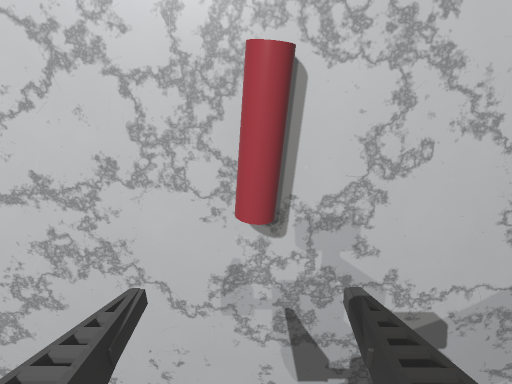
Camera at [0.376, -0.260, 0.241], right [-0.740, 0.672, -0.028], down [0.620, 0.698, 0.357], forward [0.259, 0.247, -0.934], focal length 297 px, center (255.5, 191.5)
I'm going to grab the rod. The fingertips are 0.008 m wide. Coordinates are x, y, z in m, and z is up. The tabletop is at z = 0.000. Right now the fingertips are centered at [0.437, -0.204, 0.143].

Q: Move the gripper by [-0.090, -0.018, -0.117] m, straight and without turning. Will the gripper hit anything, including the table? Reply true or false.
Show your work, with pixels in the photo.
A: Path of the gripper's tip: [244, 295] to [333, 91]
Height above the table: 0.143 m to 0.026 m
After 0.140 m, a finger hits the rod at [265, 106].
Answer: true
